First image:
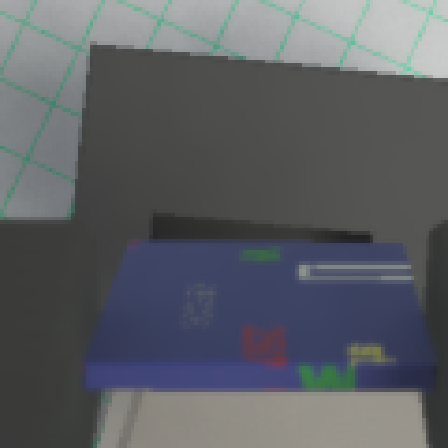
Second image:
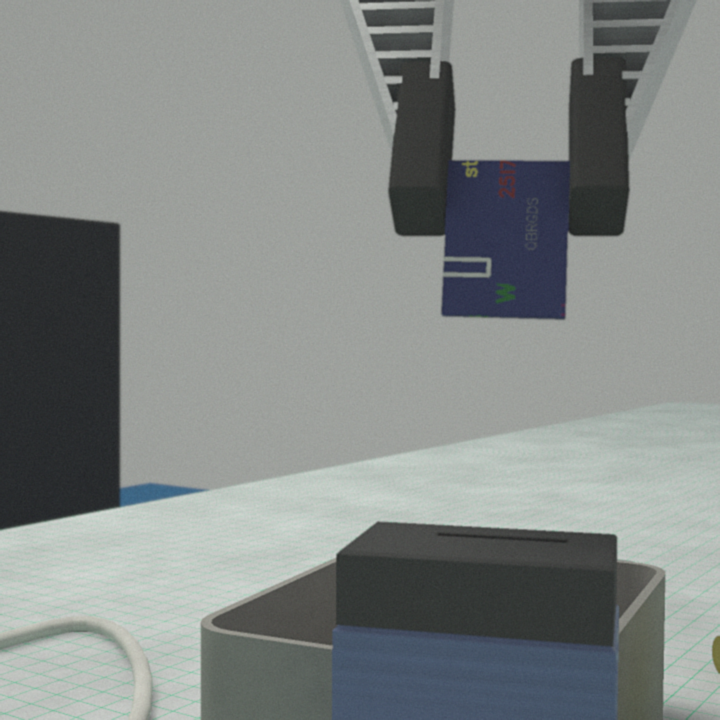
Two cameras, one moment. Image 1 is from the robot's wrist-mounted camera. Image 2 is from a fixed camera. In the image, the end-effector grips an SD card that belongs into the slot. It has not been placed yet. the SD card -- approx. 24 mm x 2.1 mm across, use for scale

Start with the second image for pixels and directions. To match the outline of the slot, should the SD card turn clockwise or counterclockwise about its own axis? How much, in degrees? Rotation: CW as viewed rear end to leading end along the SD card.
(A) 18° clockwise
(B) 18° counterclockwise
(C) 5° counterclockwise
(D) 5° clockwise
D
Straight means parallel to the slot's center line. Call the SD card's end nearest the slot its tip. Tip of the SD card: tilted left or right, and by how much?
Left by 2°
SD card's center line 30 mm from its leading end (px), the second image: [508, 171]
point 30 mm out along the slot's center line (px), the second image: [503, 384]
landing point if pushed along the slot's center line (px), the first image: [263, 240]
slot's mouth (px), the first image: [261, 239]
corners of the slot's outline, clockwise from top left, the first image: [152, 213], [372, 234], [369, 265], [149, 244]
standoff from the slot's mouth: 43.0 mm
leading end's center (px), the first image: [266, 252]
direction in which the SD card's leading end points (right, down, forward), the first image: [-0.02, -0.18, 0.98]
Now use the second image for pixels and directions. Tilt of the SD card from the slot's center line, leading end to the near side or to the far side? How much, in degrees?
near side, 14°
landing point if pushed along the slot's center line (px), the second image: [500, 537]
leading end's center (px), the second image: [502, 317]
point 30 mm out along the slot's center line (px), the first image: [262, 247]
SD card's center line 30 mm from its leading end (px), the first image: [260, 367]
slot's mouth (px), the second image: [501, 537]
